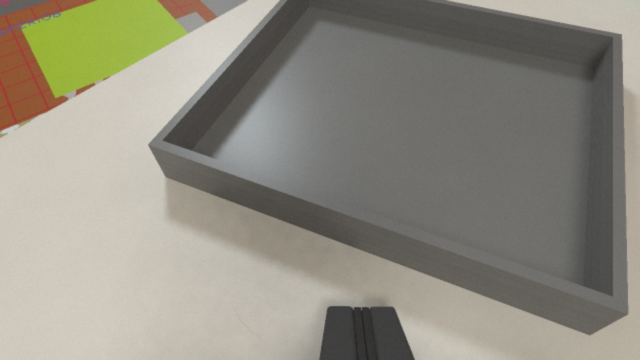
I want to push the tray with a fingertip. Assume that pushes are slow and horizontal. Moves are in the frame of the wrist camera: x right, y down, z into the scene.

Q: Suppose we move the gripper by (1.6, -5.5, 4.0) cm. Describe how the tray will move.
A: It slides along with almost no turn.

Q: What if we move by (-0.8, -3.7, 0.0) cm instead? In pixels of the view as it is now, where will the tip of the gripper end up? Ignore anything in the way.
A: (335, 209)

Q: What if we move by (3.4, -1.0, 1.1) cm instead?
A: (452, 284)

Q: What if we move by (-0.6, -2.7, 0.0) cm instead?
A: (343, 240)
